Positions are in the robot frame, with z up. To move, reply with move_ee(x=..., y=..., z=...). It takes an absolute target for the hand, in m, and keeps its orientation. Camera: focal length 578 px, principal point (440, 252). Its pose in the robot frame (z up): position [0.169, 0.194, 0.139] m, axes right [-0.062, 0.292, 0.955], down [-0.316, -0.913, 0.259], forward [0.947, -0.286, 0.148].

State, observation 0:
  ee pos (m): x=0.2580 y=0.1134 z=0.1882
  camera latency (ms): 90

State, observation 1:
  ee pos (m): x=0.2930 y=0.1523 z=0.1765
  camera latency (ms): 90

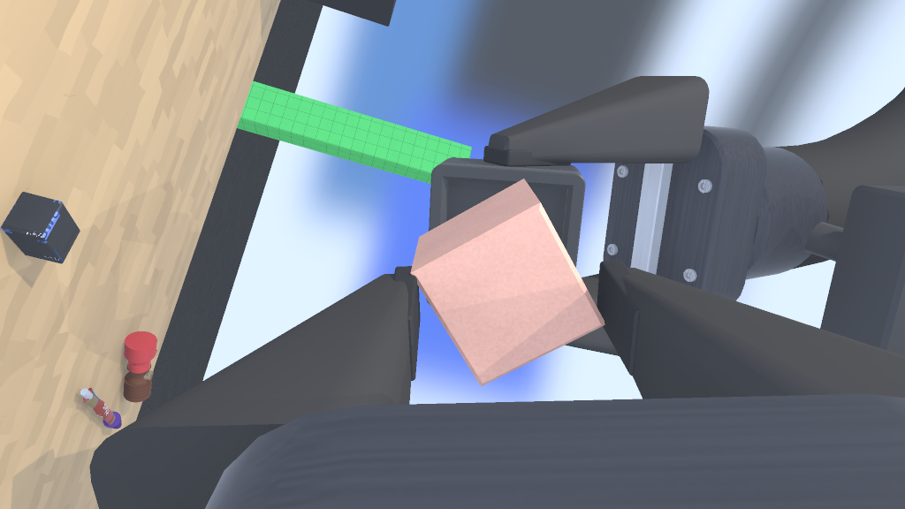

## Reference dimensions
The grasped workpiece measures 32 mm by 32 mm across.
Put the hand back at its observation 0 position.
move_ee(x=0.2580, y=0.1134, z=0.1882)

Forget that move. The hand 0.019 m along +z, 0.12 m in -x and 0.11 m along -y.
move_ee(x=0.1730, y=0.0423, z=0.1955)

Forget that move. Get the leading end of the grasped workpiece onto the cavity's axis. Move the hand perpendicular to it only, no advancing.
move_ee(x=0.2930, y=0.1504, z=0.1767)

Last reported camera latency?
90 ms
